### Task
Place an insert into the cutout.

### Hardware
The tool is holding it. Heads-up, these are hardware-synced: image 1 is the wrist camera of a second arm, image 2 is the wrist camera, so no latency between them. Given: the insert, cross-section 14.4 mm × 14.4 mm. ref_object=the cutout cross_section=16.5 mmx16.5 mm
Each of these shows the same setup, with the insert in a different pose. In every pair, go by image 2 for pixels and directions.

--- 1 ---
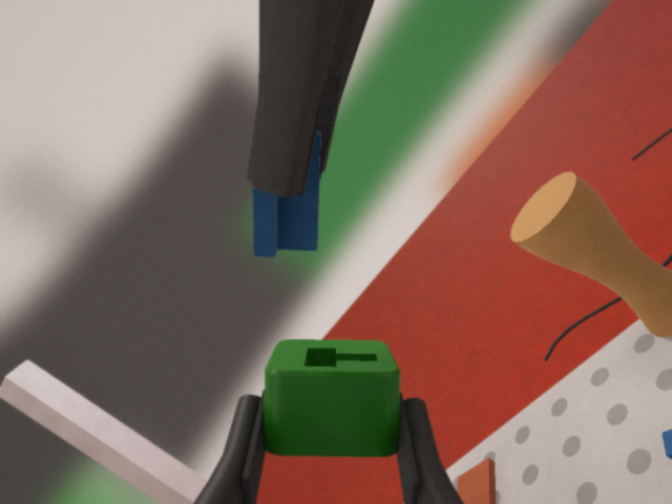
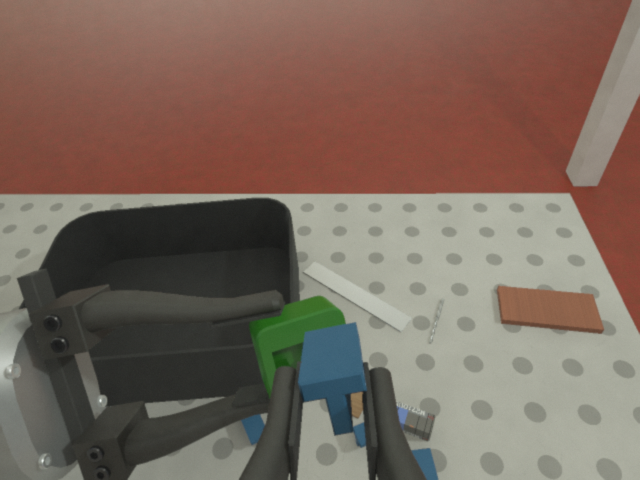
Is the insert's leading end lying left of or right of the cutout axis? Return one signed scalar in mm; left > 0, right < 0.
-4.1
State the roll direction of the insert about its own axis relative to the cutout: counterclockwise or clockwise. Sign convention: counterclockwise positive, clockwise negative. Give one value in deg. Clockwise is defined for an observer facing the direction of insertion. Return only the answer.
+1
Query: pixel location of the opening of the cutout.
[301, 367]
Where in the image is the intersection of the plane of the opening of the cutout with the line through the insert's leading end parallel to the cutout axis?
[312, 323]

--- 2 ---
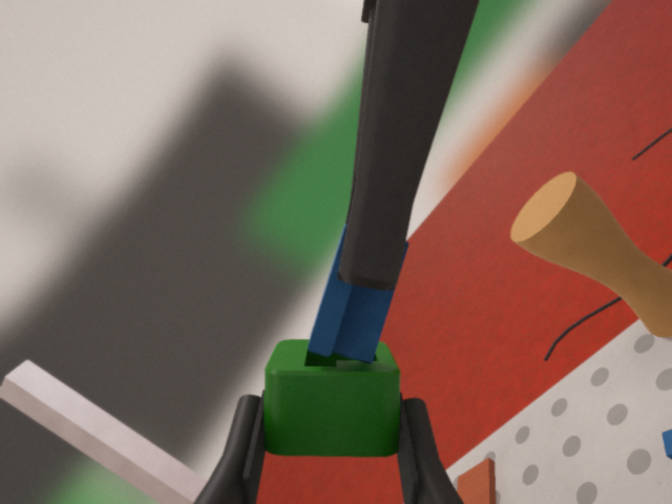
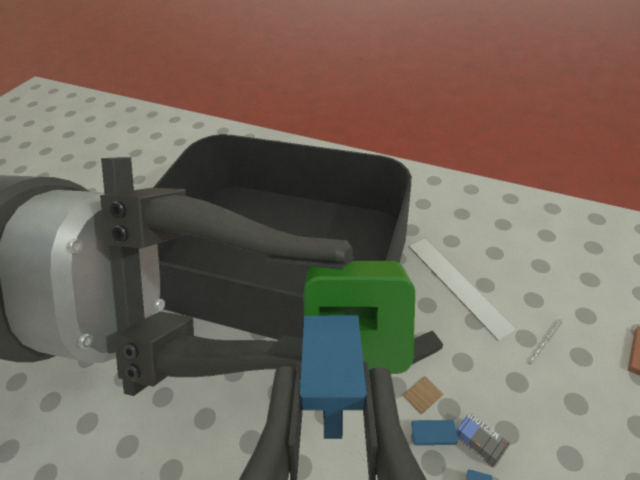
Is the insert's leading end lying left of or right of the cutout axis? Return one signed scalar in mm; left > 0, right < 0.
+4.7
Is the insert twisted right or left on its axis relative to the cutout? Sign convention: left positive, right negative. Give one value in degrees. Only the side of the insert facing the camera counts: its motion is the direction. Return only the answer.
0
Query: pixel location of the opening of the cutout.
[347, 334]
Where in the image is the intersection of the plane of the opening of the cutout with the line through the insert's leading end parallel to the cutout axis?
[331, 332]

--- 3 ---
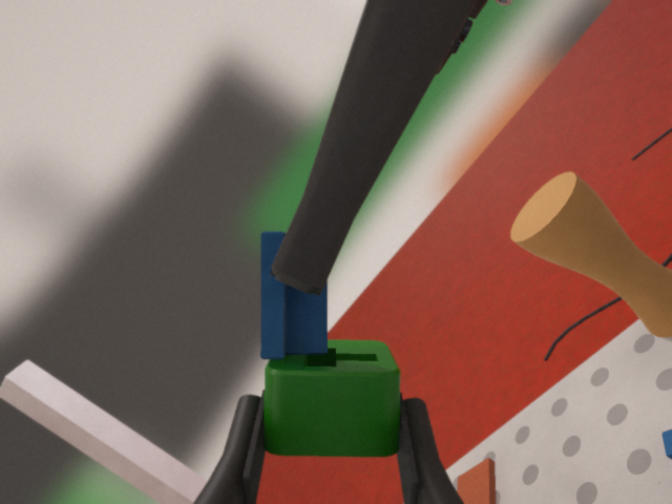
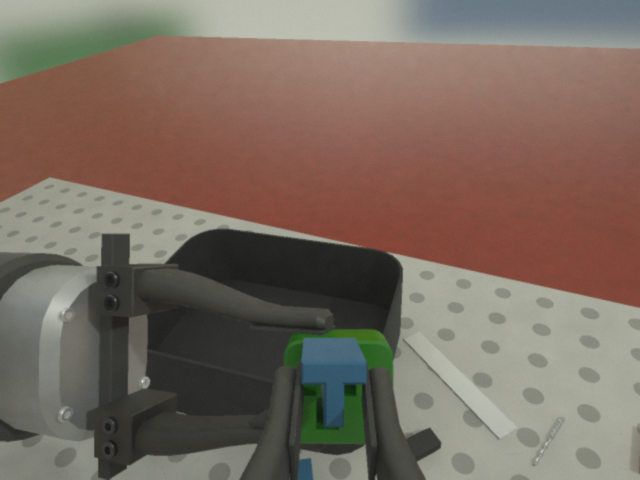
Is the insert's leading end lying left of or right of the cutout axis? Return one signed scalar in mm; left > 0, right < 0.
-0.3
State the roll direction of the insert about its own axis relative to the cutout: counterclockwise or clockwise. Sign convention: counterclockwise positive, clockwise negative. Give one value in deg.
0
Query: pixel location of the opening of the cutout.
[327, 400]
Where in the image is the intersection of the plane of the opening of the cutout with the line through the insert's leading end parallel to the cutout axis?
[329, 362]

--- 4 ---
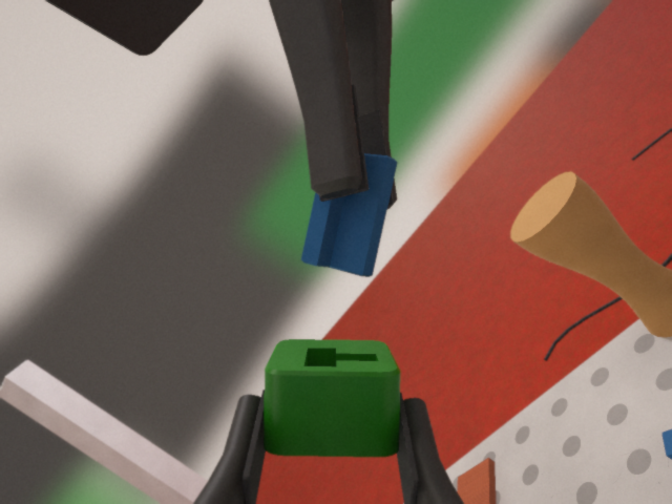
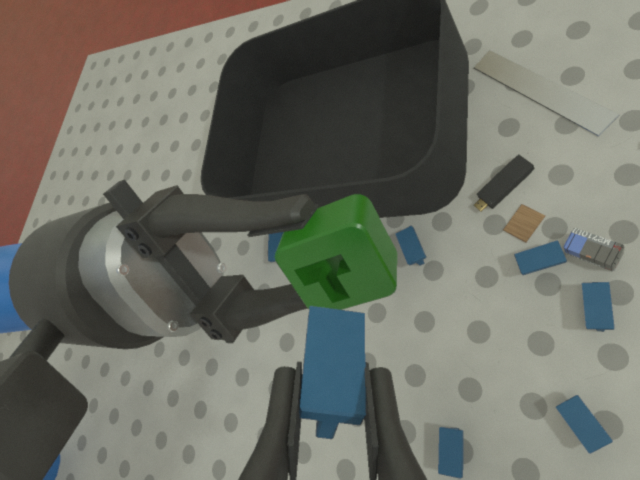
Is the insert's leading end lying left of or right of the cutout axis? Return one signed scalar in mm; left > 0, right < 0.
-3.5
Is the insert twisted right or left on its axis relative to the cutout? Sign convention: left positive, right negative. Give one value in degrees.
-36
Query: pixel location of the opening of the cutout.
[329, 281]
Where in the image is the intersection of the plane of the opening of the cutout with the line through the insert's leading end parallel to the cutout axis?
[341, 277]

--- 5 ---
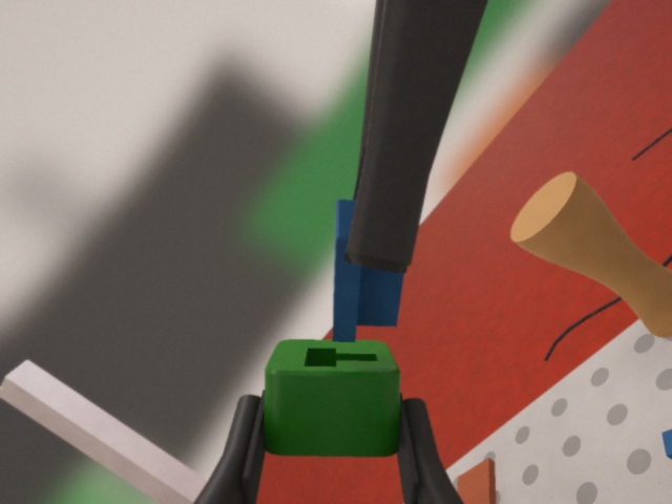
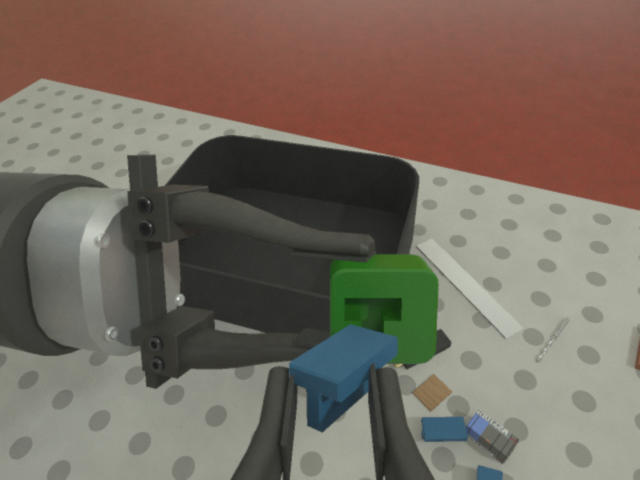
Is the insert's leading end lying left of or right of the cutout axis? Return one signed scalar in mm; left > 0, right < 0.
+1.4
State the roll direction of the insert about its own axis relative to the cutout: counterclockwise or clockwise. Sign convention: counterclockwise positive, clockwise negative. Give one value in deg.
0
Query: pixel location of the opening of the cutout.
[372, 325]
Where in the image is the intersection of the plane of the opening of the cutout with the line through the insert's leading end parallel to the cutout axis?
[371, 341]

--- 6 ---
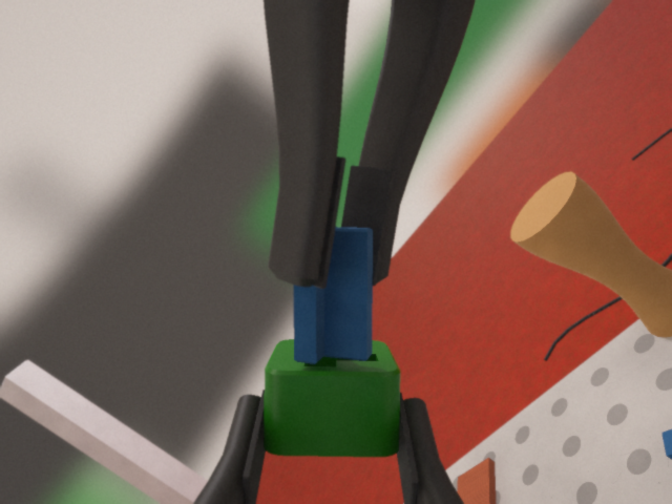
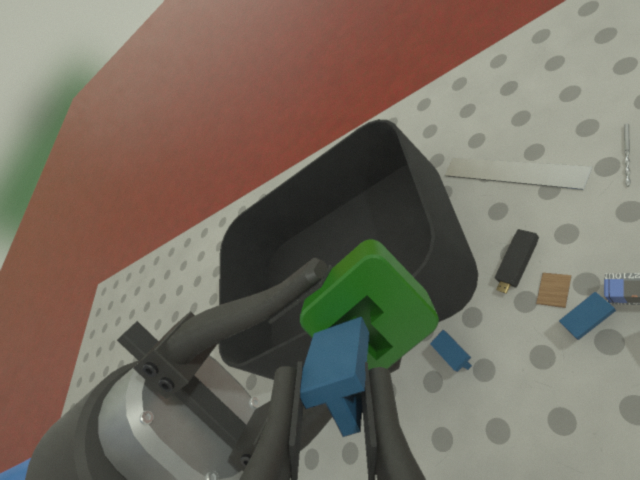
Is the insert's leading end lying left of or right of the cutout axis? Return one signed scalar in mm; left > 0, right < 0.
+4.9
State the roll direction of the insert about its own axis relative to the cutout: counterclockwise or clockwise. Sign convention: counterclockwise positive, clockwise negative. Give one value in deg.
-19
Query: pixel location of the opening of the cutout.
[365, 333]
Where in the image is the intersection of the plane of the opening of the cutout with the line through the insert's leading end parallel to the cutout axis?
[348, 343]
